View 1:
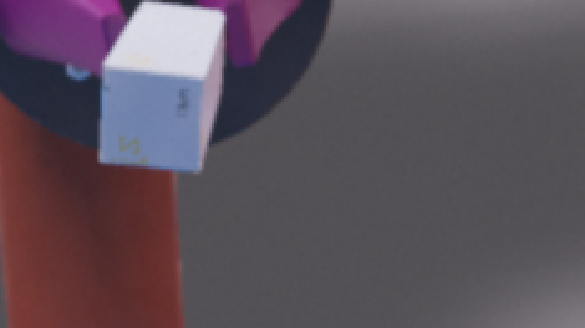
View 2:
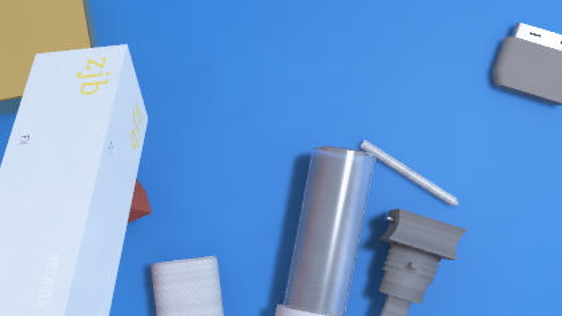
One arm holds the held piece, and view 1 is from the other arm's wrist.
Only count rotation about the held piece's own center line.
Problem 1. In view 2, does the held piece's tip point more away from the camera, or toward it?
Away

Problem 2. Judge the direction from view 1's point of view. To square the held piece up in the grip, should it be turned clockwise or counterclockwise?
Counterclockwise

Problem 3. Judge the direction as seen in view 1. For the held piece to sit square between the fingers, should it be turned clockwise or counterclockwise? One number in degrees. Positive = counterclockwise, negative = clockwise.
15

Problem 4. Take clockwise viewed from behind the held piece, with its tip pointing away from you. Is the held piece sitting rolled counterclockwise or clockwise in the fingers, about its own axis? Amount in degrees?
Counterclockwise, 15°

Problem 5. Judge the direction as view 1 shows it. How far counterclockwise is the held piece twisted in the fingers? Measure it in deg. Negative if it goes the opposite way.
-15
